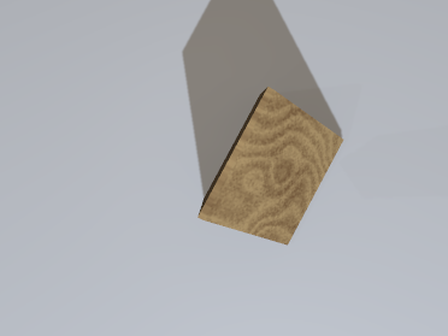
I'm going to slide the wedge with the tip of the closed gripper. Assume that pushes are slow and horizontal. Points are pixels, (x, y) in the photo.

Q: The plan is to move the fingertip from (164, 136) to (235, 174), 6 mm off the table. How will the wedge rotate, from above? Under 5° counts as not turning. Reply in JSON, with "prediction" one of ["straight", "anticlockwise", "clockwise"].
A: {"prediction": "anticlockwise"}

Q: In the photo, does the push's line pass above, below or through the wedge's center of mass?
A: Below it

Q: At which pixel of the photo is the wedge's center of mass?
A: (263, 165)

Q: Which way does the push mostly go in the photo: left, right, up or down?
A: right
